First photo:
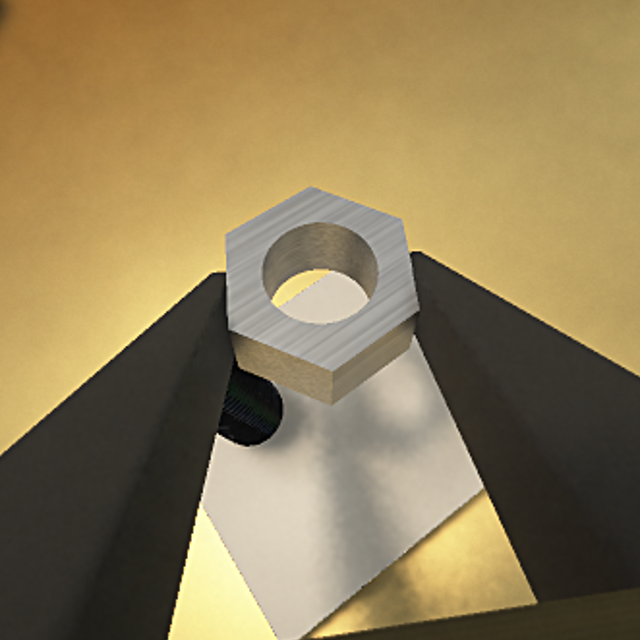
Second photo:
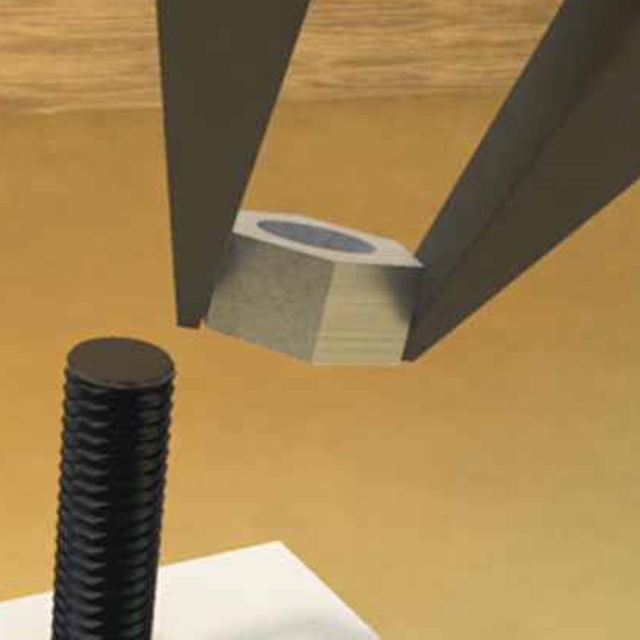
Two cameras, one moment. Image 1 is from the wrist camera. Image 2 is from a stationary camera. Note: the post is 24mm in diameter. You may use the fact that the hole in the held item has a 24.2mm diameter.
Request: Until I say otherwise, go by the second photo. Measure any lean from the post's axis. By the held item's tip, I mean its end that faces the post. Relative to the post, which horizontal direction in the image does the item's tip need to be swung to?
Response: Right

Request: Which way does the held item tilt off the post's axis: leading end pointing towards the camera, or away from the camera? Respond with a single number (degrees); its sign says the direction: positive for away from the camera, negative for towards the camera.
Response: -8
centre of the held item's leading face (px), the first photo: [320, 314]
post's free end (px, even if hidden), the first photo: [182, 355]
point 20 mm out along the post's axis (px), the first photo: [153, 331]
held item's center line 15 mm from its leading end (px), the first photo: [320, 283]
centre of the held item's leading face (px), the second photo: [292, 330]
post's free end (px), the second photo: [120, 358]
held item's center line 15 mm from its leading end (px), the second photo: [309, 261]
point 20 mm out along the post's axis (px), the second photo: [126, 270]
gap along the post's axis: 0.82 cm
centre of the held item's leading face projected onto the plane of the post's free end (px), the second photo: [288, 365]
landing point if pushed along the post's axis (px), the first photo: [324, 324]

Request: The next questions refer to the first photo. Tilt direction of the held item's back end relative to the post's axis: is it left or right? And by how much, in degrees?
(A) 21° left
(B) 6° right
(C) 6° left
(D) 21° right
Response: B
